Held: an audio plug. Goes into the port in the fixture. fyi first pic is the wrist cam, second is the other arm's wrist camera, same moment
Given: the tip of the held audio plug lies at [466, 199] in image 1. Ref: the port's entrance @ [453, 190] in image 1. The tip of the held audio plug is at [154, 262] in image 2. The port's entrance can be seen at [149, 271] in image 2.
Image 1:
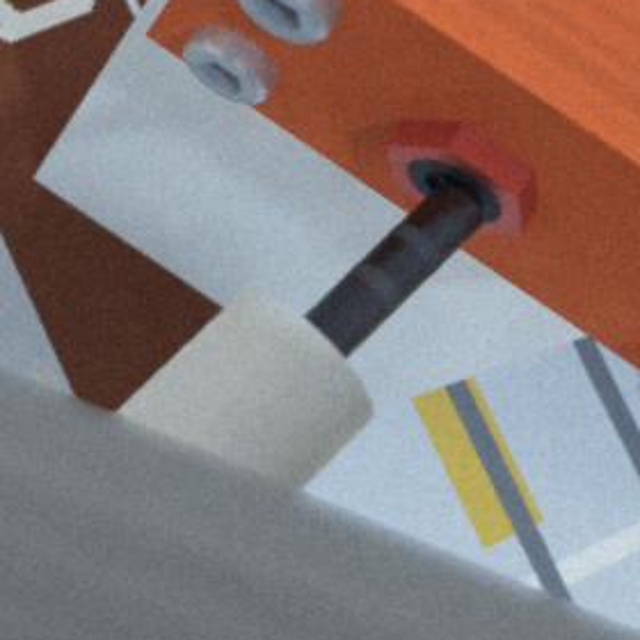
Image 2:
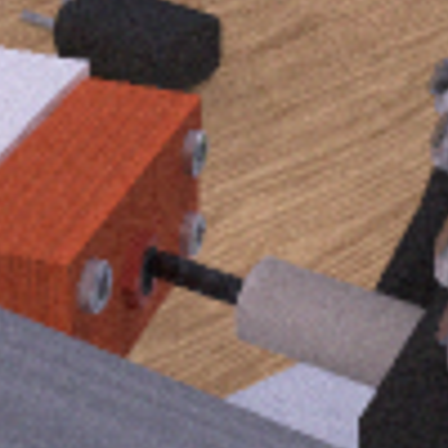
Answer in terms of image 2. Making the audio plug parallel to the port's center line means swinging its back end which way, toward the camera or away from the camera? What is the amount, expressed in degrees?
away, 11°
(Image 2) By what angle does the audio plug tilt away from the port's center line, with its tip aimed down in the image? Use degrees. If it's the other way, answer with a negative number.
-8
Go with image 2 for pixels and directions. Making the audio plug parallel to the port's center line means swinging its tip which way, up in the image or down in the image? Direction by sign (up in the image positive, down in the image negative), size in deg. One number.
-8
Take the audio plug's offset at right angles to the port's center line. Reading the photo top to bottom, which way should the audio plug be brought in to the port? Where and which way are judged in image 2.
Toward the bottom
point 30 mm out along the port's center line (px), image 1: [195, 620]
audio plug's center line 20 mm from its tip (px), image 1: [231, 428]
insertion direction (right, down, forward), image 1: [0.54, -0.80, 0.25]
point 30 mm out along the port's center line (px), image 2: [394, 317]
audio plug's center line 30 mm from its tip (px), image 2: [380, 342]
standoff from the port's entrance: 0.4 mm
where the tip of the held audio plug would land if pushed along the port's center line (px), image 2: [151, 262]
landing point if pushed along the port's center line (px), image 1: [469, 193]
